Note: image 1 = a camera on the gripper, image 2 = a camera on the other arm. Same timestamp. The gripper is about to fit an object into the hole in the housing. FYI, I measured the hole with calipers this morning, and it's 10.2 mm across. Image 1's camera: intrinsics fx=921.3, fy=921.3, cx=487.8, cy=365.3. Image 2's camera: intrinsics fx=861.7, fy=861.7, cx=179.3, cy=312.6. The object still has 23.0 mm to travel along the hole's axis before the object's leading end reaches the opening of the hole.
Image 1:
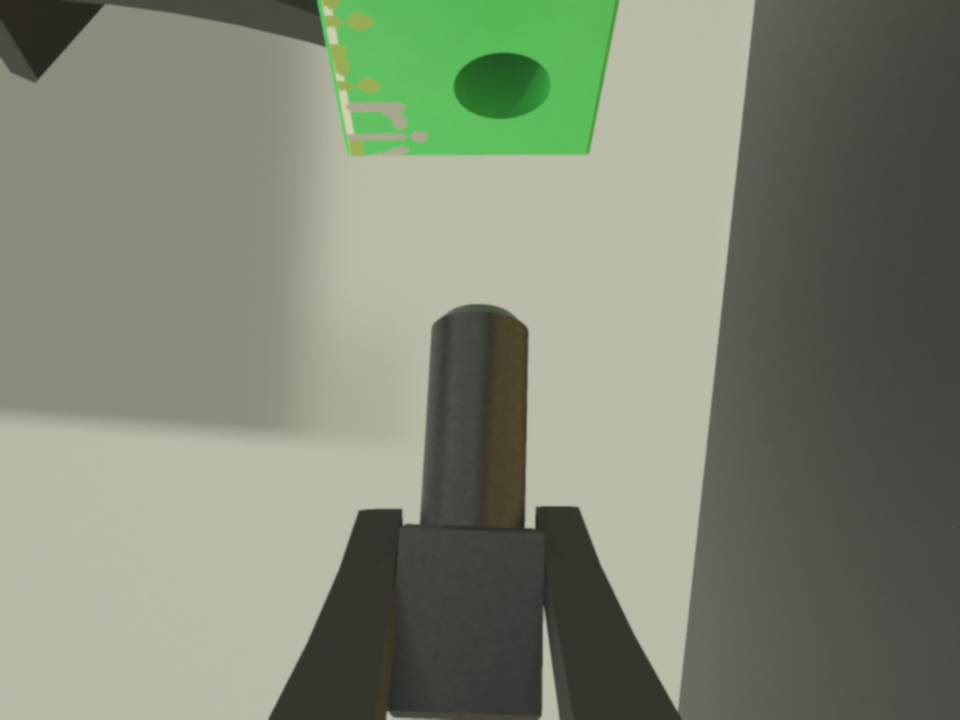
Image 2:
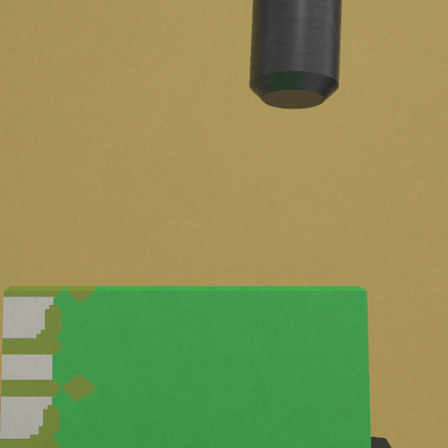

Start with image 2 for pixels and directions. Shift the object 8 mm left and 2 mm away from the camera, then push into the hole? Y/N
No. Tilt the object's back end 3° left and 3° away from the camera, pivoting on its tip. Then make that move, and guide it straight in.
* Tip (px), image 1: (480, 318)
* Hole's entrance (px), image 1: (502, 87)
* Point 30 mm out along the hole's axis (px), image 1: (511, 348)
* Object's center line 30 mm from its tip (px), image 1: (468, 623)
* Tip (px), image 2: (293, 99)
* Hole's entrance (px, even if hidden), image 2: (223, 309)
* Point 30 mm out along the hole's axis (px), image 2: (222, 48)
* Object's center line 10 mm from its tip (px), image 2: (296, 11)
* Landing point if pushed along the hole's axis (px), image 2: (296, 306)
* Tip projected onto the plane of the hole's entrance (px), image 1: (476, 134)
